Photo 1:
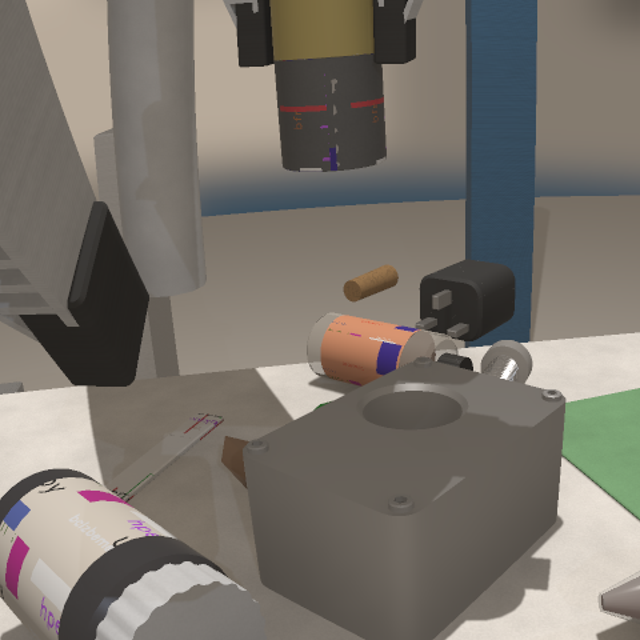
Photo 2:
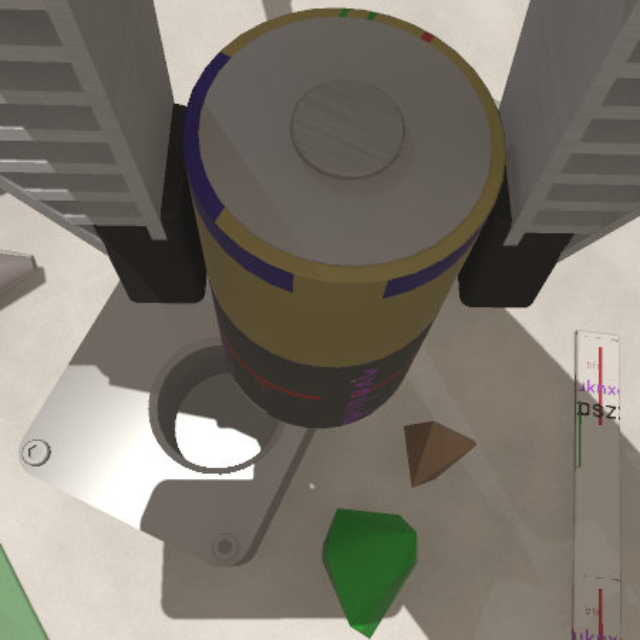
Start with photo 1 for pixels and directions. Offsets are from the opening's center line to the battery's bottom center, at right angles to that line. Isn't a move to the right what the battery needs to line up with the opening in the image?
Yes

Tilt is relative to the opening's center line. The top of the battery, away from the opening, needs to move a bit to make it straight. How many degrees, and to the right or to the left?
1.9° to the right

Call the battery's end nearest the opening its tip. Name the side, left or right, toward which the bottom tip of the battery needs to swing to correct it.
left

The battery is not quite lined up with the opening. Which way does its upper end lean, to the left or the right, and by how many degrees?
To the left, 1.9°

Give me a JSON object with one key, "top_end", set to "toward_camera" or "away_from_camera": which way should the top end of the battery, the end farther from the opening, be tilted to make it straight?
{"top_end": "away_from_camera"}

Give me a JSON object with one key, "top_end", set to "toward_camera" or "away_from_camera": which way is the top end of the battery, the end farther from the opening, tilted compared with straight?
{"top_end": "toward_camera"}

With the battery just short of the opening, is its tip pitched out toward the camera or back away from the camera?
Back away from the camera

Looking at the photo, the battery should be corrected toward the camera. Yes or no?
Yes

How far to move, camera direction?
9 mm toward the camera.

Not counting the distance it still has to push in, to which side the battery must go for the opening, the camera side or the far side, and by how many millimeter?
To the camera side, 9 mm.
